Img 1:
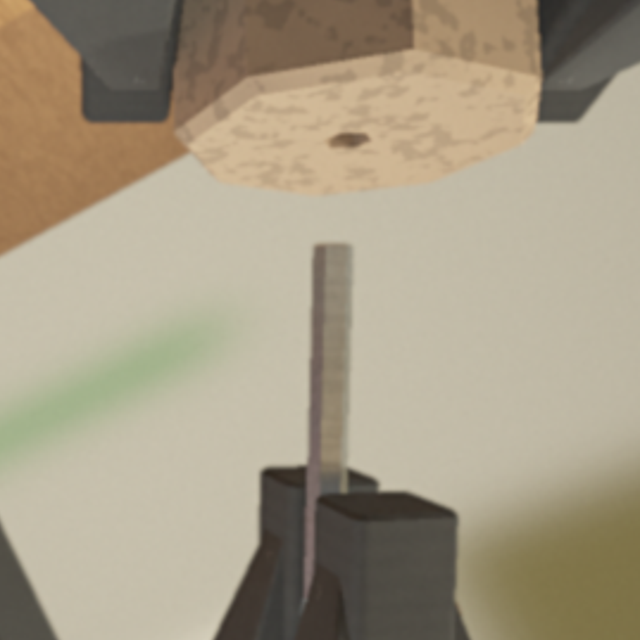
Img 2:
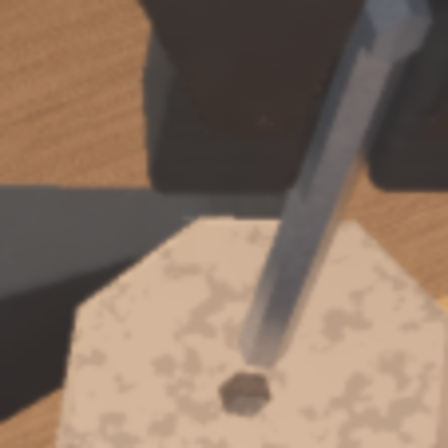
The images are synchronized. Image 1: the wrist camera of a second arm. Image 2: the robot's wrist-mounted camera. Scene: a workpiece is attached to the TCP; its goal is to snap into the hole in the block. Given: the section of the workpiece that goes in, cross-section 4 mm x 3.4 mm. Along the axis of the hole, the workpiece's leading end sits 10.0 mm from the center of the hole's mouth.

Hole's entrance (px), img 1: [347, 140]
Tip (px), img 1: [333, 243]
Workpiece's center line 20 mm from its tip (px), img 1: [327, 446]
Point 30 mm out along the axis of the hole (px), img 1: [359, 449]
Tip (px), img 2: [261, 350]
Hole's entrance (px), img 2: [245, 394]
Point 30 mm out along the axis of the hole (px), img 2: [231, 199]
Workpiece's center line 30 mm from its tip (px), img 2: [356, 98]
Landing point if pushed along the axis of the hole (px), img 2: [263, 404]
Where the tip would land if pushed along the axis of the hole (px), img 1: [329, 145]

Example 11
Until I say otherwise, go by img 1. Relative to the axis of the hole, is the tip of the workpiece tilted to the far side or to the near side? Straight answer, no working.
Near side

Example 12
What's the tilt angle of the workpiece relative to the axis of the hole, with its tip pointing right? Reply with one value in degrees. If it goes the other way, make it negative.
3

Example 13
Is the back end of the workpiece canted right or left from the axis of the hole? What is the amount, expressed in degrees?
Left, 3°

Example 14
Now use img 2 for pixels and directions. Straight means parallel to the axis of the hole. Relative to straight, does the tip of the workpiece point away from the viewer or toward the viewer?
toward

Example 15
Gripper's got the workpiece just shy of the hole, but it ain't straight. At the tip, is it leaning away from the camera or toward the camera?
Toward
